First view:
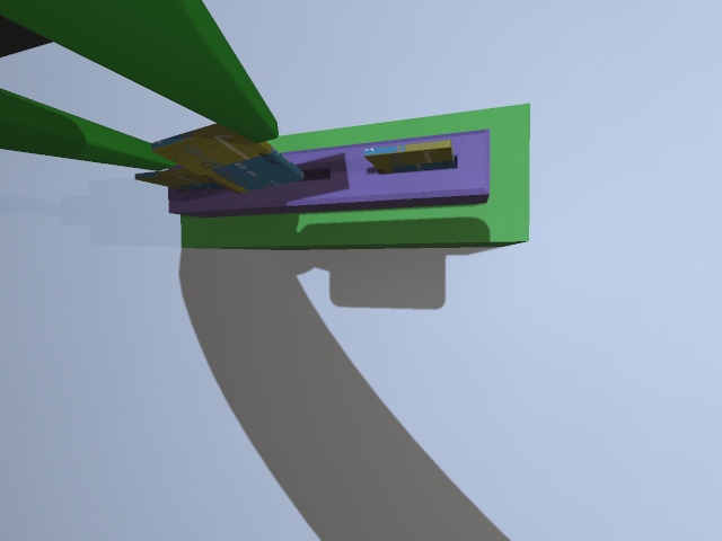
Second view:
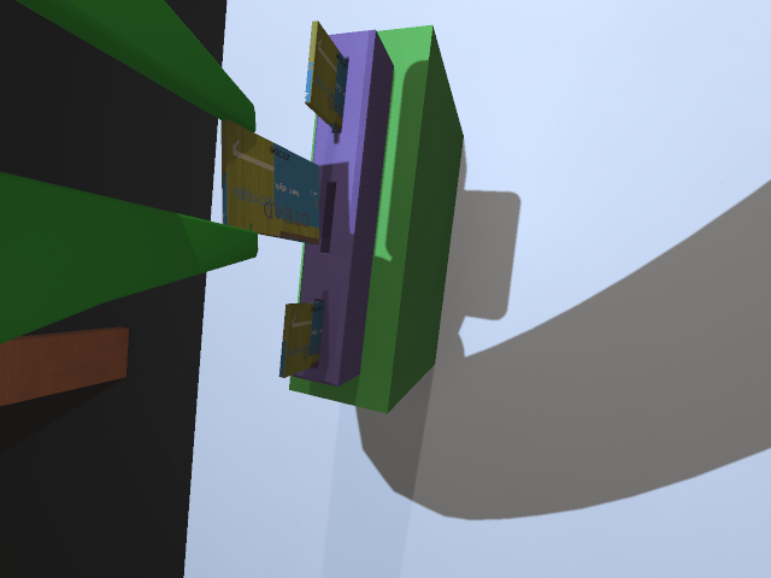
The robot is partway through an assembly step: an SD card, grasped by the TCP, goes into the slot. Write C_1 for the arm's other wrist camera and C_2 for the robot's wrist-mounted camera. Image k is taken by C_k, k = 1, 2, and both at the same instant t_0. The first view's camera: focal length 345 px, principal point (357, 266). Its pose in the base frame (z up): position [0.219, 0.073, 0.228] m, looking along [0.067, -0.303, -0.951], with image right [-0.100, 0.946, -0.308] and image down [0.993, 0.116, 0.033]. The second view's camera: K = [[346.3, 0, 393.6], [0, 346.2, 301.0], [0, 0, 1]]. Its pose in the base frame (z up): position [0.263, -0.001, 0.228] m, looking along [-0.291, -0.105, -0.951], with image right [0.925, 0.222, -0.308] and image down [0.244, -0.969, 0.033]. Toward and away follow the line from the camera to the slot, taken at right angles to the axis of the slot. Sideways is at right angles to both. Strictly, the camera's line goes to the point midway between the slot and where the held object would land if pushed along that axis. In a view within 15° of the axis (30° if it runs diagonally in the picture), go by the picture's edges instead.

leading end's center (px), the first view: (270, 183)
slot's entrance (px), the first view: (296, 175)
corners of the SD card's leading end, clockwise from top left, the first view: (237, 188), (304, 172), (304, 179), (237, 194)
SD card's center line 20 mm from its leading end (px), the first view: (227, 156)
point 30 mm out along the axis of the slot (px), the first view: (246, 152)
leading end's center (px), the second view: (316, 205)
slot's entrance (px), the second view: (327, 217)
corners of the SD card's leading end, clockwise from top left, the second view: (313, 166), (319, 165), (319, 244), (314, 244)
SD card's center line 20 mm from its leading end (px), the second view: (265, 187)
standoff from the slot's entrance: 18.8 mm
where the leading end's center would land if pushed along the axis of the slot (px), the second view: (344, 217)
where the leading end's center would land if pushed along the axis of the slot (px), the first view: (298, 193)
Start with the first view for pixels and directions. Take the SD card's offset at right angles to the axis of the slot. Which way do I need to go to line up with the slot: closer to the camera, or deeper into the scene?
Deeper into the scene.
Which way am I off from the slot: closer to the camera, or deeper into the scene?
Closer to the camera.
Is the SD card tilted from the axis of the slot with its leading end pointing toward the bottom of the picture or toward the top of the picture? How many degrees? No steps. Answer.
8° down
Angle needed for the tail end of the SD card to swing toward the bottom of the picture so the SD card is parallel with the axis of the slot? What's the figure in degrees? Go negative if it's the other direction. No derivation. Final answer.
8
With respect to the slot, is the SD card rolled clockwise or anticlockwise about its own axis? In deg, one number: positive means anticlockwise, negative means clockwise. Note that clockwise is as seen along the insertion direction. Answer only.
7
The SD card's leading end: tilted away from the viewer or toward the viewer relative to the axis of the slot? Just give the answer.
toward
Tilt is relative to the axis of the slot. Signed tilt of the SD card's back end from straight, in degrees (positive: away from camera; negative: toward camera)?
+4°
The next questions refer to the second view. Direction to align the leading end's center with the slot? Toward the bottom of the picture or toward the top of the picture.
down
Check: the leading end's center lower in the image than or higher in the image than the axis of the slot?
higher
